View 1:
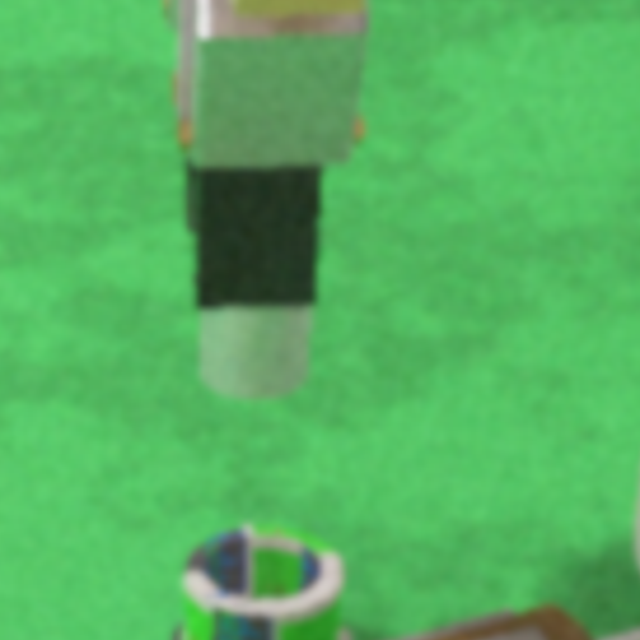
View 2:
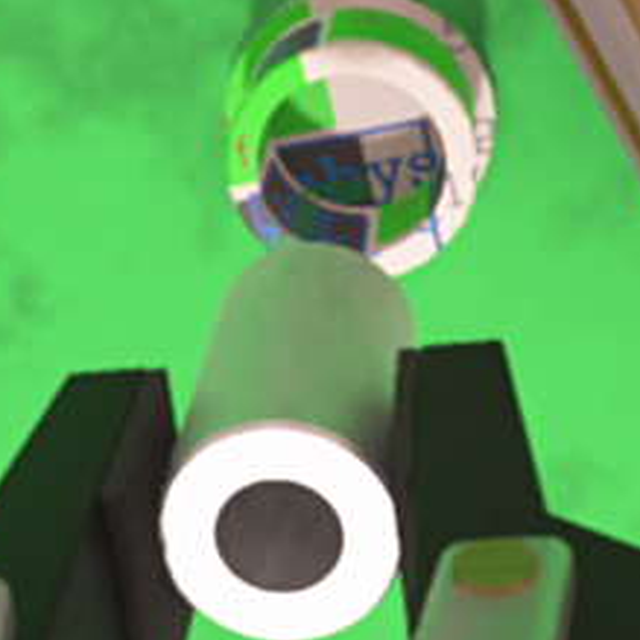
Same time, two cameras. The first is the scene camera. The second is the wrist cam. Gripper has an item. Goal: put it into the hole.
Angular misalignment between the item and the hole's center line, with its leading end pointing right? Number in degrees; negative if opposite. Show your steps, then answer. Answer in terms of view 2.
Leading end at (315, 335)
30 mm back along its center line: (281, 521)
If it were straight, that would be at (281, 521)
The difference has a component of 0.0 px left
At about 14.85 px/mm, that's 0.0 / 14.85 = 0.0 mm
Its tail end leans asin(0.0 / 30) = 0° that way
Answer: 0
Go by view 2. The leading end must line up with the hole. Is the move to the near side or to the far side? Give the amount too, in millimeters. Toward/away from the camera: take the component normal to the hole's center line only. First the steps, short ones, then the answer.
View 2: leading end at (315, 335), hole at (350, 166)
View 1: leading end at (253, 372), hole at (263, 567)
Let g be the gap along the axis, d the offset away from view 2's camera, and s the offset to the right in view 2
s ≈ -0.4 mm
In view 2 it looks 14.4 mm out along the axis: 0.33 g + 0.94 d = 14.4
In view 1 it looks 30.5 mm out along the axis: 0.83 g + 0.1 d - 0.54 s = 30.5
Solving: g = 36.2 mm, d = 2.6 mm
Answer: near side, 2.6 mm
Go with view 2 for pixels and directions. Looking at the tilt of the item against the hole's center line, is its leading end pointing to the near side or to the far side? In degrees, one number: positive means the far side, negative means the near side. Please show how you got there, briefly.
Leading end at (315, 335)
30 mm back along its center line: (281, 521)
If it were straight, that would be at (281, 521)
The difference has a component of 0.0 px to the near side
At about 12.99 px/mm, that's 0.0 / 12.99 = 0.0 mm
Its tail end leans asin(0.0 / 30) = 0° that way
Answer: 0
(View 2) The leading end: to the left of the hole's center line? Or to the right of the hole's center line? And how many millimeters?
left, 0.4 mm
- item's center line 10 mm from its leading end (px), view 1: (255, 316)
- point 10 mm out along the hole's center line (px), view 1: (265, 516)
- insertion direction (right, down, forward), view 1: [0.03, 0.77, 0.63]
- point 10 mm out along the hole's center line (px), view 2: (344, 199)
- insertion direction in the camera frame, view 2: [0.08, -0.32, 0.94]
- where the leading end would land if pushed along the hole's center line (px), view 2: (342, 190)
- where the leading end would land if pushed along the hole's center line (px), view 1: (247, 564)
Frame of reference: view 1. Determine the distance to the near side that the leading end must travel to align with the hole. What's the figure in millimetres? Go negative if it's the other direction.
0.9
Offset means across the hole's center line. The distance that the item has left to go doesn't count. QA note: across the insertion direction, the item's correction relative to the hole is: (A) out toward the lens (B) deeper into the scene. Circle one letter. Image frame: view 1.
A
